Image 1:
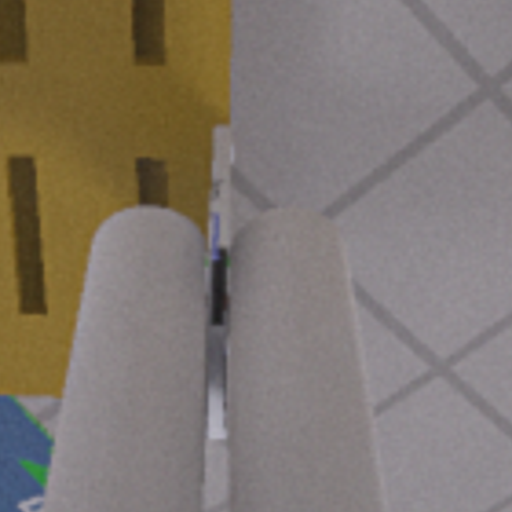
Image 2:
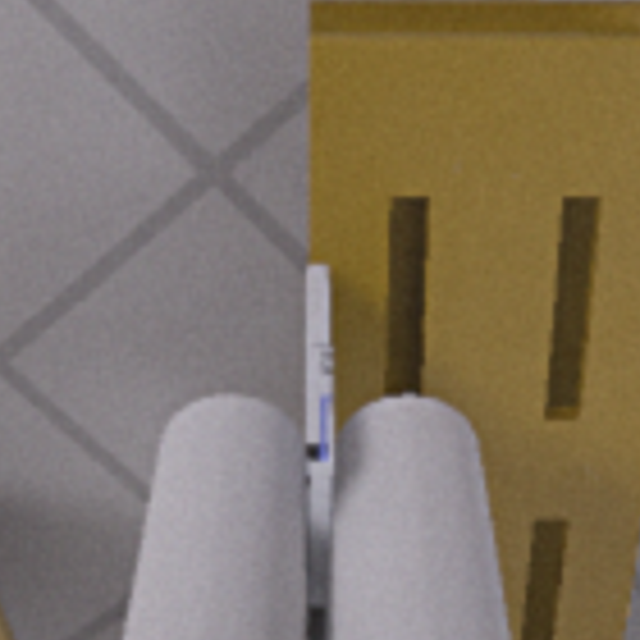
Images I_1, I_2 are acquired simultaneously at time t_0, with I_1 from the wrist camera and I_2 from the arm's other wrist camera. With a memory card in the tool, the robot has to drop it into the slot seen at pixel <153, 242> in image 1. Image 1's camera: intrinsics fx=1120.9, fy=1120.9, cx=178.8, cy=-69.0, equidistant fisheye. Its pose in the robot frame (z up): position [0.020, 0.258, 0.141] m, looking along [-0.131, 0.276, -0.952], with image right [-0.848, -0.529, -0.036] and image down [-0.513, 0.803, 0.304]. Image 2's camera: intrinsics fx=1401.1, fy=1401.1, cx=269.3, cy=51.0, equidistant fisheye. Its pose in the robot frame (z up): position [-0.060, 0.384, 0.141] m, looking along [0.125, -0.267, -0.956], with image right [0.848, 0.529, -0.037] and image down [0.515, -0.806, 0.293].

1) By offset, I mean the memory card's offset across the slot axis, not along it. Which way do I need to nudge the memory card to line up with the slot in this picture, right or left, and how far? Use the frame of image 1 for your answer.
Left, 8.8 mm
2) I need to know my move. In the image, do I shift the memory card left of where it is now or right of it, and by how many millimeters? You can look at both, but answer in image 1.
Left of it, 8.8 mm
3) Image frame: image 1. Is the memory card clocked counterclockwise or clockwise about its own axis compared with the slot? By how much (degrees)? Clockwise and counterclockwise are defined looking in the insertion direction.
0.0 degrees
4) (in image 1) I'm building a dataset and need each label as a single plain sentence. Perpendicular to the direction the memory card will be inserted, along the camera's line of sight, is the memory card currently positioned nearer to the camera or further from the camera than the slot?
It is positioned nearer to the camera.
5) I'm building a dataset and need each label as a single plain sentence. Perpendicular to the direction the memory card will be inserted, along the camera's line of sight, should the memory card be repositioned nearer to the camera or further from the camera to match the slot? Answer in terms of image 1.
It should be repositioned further from the camera.
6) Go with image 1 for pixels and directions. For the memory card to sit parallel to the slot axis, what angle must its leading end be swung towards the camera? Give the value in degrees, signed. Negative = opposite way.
3.0
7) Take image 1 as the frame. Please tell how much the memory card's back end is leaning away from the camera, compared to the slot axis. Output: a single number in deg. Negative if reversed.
-3.0
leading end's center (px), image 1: (222, 209)
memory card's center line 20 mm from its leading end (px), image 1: (219, 293)
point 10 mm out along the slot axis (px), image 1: (148, 285)
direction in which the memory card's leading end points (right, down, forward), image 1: [0.05, -0.25, 0.97]
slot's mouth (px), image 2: (406, 314)
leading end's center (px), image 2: (316, 367)
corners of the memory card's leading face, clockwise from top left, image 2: (306, 265), (327, 265), (325, 460), (305, 460)
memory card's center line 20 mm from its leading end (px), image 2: (318, 486)
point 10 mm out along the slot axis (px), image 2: (412, 362)
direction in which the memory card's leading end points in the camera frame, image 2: [0.02, -0.34, 0.94]
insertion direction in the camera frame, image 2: [0.04, -0.29, 0.96]
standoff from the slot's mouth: 0.8 mm
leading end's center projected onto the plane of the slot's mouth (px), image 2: (316, 363)
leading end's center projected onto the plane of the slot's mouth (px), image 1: (222, 206)
